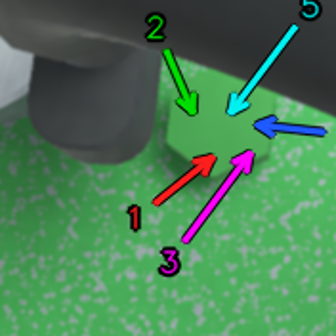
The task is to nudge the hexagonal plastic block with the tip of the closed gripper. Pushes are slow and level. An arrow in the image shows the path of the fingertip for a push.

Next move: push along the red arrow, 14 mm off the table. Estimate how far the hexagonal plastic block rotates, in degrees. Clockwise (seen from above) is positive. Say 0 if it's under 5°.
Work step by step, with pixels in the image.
The push goes from (156, 202) to (211, 158).
In the image, it goes mostly right.
The center of mass is at (222, 122).
The push's line passes below the center of mass.
Pushing right, below the center of mass, turns it counterclockwise.
Answer: -23
